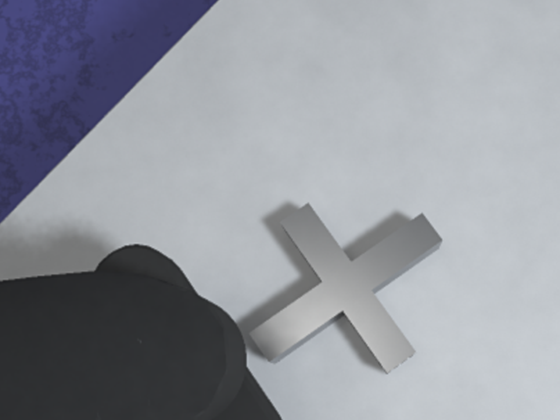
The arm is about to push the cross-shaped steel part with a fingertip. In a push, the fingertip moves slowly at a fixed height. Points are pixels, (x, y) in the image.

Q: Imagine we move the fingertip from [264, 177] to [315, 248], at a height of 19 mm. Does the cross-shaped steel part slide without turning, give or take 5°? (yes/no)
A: yes
